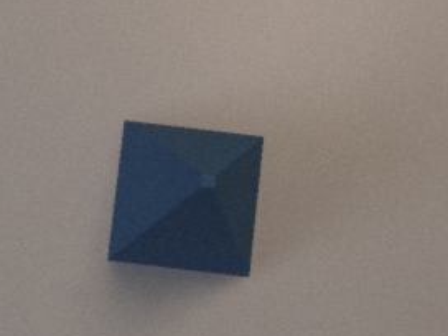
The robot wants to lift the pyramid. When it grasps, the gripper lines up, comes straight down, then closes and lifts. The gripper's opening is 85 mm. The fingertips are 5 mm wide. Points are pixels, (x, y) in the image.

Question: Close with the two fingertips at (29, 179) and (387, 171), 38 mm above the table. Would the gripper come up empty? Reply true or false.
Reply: false
